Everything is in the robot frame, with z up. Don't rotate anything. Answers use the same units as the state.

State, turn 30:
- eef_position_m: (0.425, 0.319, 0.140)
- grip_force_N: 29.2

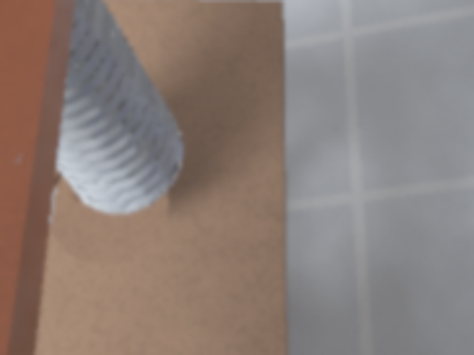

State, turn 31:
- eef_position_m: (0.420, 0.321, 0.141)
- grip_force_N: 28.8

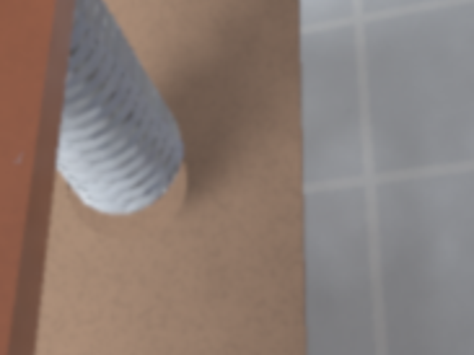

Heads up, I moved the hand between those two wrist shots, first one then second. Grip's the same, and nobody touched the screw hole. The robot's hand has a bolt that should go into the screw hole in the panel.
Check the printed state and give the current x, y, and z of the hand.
(0.420, 0.321, 0.141)

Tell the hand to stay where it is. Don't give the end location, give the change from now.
(0.000, 0.000, 0.000)

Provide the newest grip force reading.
28.8 N

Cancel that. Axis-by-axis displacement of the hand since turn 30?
(-0.005, 0.002, 0.001)
